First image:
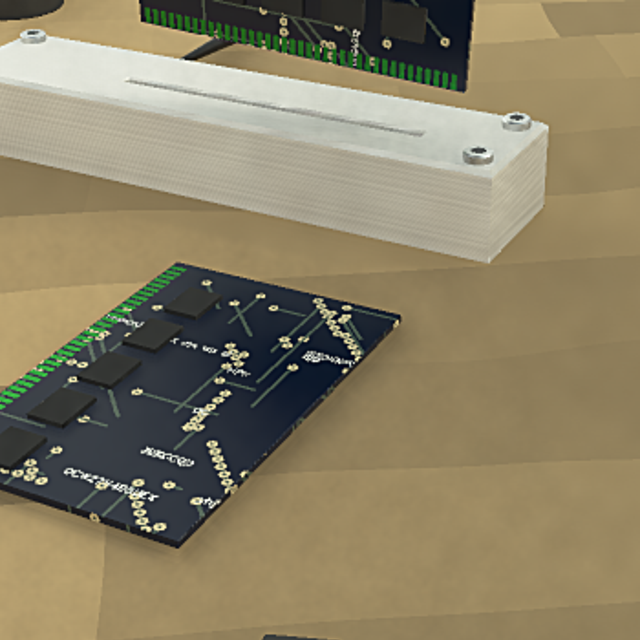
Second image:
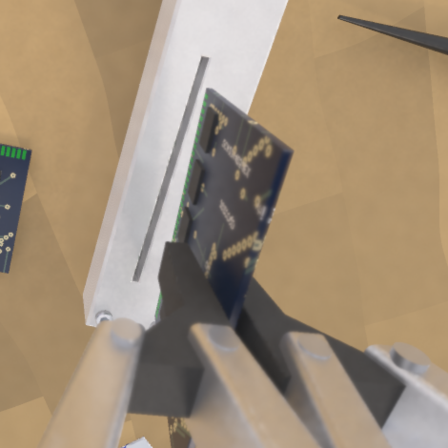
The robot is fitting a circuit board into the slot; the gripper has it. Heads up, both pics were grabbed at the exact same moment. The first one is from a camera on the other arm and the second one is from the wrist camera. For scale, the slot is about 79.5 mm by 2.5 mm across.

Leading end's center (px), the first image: x=299, y=55
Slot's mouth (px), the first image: x=266, y=105
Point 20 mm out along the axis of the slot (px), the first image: x=261, y=18
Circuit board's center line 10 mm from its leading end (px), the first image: x=299, y=13
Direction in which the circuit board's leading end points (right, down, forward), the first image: [-0.04, 0.73, 0.69]
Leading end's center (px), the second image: x=179, y=216
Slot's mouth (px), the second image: x=167, y=179
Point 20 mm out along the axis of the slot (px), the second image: x=186, y=200
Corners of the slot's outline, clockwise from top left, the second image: x=201, y=58, x=209, y=60, x=139, y=280, x=132, y=279
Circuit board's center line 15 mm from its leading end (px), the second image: x=187, y=242
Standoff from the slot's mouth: 11.8 mm
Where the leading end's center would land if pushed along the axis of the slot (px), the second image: x=169, y=202
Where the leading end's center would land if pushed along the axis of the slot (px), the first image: x=301, y=106
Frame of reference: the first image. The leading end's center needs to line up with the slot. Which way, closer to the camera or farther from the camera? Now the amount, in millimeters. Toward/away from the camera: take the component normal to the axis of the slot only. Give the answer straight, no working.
Farther, 1.6 mm
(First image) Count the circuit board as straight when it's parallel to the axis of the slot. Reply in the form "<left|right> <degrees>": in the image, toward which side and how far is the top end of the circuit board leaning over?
right 2.2
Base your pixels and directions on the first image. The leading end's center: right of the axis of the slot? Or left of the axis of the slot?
Right
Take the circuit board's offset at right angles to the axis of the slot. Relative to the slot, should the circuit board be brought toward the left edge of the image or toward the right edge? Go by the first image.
It should be brought toward the left edge.
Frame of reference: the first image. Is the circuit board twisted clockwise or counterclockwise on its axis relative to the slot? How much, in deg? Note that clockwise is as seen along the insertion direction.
Counterclockwise, 7.1°
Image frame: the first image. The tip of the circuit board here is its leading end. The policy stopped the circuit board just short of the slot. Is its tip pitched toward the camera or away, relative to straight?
Its tip is pitched away from the camera.
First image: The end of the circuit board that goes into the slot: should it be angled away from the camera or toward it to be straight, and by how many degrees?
Toward the camera, 9.0°
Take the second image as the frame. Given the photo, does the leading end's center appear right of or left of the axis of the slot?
Right
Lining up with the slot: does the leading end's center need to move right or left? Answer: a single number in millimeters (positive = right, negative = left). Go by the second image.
-1.2
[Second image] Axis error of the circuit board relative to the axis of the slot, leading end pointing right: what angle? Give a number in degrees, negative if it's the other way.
+7.7
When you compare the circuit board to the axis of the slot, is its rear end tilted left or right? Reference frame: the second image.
Left
